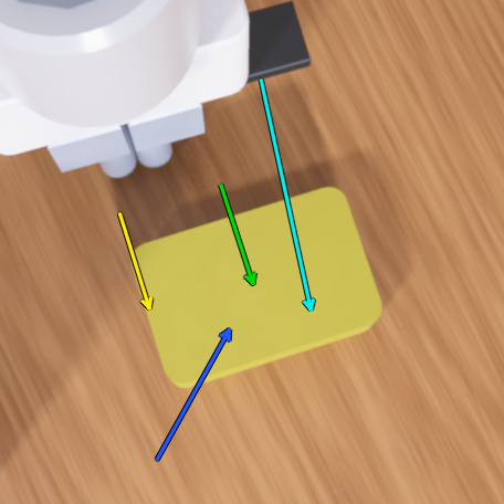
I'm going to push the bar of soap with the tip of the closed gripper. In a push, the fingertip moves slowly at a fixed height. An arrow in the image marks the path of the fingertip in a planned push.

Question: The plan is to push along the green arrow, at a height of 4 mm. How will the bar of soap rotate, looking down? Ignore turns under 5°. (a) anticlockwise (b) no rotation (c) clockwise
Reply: b
